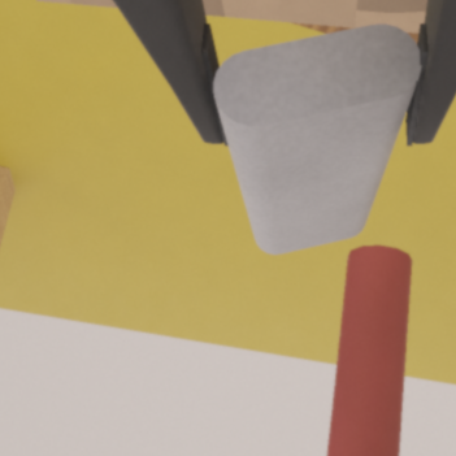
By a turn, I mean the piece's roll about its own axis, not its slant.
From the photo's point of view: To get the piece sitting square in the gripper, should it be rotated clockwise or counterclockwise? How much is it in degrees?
clockwise, 14°
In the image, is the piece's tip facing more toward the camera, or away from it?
away
